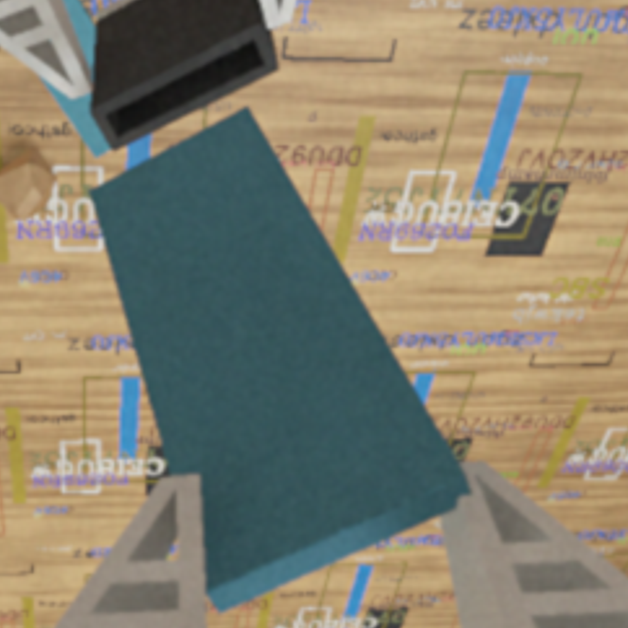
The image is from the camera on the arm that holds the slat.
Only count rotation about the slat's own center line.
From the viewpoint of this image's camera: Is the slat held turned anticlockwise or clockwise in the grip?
Anticlockwise
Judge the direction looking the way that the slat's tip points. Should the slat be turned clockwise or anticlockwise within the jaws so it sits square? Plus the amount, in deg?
21 deg clockwise
